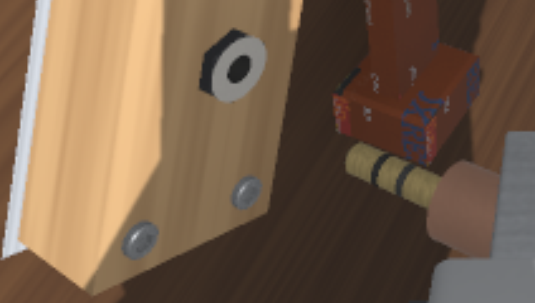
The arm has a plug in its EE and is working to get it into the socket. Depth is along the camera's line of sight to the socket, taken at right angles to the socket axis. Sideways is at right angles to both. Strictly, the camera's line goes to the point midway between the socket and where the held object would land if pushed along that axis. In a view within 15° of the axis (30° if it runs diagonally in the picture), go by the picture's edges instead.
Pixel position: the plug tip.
(352, 156)
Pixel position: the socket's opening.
(239, 69)
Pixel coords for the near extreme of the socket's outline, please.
(230, 64)
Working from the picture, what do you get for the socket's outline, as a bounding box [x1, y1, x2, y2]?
[227, 54, 251, 83]
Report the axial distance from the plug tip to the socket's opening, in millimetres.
28.2 mm
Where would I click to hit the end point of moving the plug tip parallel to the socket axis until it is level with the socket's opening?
(190, 69)
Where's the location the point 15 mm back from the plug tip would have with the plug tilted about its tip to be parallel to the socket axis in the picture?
(454, 211)
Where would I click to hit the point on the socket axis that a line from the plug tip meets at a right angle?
(396, 151)
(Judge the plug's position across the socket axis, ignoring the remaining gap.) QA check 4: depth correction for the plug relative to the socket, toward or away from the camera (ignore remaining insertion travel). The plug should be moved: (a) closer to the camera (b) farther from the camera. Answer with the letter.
b
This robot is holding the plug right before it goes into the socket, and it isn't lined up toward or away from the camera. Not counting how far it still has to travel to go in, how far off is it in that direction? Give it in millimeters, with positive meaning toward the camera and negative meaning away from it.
+8.0 mm
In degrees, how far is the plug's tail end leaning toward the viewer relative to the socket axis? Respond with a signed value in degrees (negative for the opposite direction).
0
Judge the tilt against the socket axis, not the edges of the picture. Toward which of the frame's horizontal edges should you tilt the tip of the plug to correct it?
Toward the top edge
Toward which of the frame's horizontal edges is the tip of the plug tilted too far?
Toward the bottom edge
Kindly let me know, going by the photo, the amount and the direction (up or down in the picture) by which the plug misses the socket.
Down, 2.8 mm
